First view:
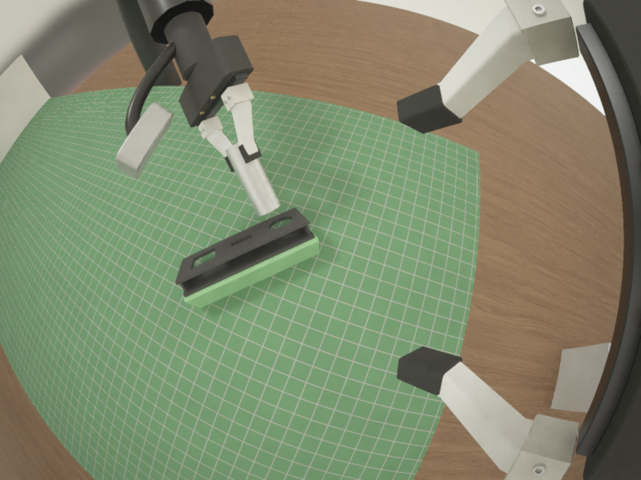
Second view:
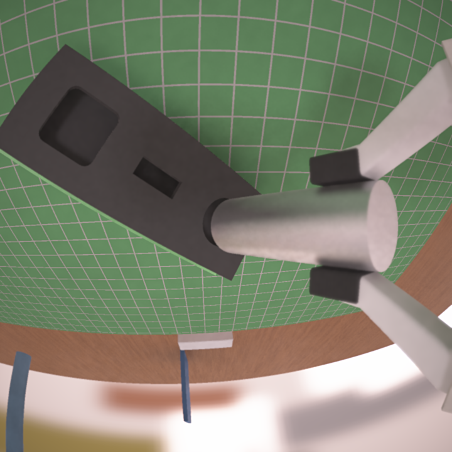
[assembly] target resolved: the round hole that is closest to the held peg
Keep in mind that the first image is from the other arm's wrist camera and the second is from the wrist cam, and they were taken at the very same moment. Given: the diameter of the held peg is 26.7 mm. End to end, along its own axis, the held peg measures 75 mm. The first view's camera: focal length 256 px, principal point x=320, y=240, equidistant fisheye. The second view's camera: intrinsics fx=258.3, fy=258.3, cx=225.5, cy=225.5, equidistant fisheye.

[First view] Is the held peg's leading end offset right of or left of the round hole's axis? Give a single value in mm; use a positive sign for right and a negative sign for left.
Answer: -5.8
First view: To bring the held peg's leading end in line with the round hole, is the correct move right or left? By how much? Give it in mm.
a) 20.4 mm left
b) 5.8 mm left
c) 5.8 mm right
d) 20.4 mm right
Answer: c
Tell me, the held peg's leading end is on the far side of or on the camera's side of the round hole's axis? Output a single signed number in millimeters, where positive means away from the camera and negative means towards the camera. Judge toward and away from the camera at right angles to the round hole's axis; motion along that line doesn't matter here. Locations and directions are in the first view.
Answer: -2.7
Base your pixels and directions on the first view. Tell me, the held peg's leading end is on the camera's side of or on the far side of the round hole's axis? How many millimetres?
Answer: 2.7 mm to the camera's side
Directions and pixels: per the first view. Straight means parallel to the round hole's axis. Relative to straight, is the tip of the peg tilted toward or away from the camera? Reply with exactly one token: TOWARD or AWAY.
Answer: TOWARD
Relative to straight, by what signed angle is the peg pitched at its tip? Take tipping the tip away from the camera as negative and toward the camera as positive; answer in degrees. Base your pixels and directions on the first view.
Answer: +7°
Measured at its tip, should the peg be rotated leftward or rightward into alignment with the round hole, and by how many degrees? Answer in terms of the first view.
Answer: Leftward, 4°
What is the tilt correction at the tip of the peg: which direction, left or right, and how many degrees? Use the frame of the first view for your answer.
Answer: Left, 4°
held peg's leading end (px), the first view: x=269, y=210
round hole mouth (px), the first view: x=280, y=222
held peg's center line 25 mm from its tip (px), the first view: x=258, y=188
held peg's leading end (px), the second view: x=234, y=226
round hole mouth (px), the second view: x=224, y=222
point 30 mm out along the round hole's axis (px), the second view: x=259, y=230
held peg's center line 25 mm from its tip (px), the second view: x=269, y=226
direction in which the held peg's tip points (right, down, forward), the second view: [-0.56, 0.00, 0.83]
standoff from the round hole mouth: 18.3 mm
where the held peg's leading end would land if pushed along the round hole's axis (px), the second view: x=214, y=221
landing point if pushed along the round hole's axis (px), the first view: x=275, y=225
